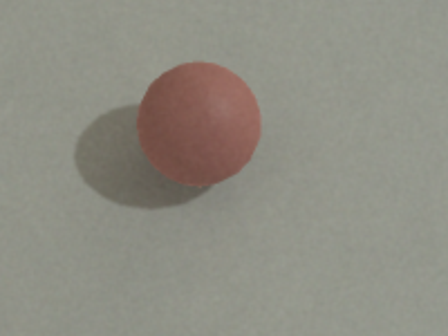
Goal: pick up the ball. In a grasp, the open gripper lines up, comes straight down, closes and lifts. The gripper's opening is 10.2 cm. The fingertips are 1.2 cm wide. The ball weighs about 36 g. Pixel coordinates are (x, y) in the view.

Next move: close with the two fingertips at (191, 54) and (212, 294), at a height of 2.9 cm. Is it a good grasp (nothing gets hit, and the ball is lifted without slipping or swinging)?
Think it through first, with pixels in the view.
Way in: clear.
The fingers overlap it by 1.9 cm from their tips.
Width at the pads: 4.6 cm
Once gripped, the pads press on it about 10° from head-on.
Weight: about 36 g
Center of mass: (198, 123), 0.1 cm horizontally from the middle of where it's gripped
The pads can hold that.
Answer: Yes
